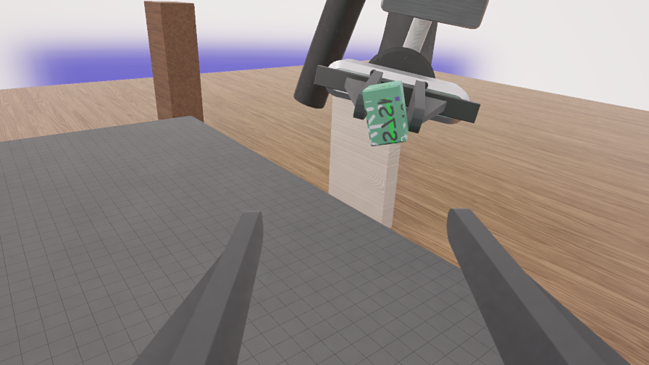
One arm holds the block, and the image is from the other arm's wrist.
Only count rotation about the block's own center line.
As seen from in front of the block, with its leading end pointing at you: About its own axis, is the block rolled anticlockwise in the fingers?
Yes
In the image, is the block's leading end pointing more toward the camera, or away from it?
Toward
